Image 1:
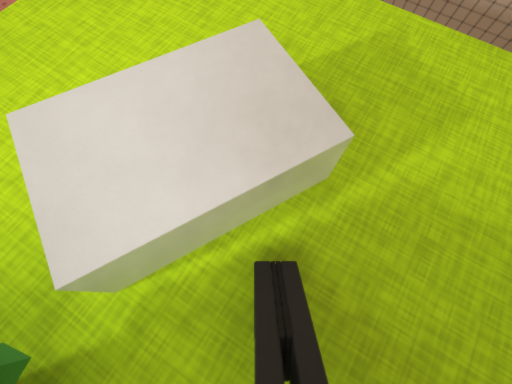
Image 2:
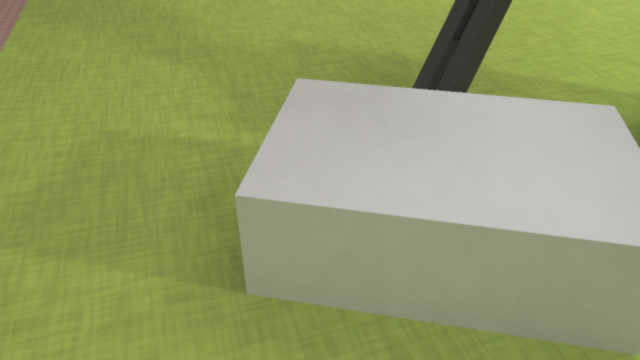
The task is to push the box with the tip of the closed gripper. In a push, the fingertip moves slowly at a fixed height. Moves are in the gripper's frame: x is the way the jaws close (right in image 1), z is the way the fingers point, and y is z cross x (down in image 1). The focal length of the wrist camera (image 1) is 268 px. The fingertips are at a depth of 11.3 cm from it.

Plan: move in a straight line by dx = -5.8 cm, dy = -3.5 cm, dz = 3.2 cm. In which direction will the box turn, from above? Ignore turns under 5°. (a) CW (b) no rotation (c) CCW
a

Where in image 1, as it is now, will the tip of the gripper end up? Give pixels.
(152, 177)
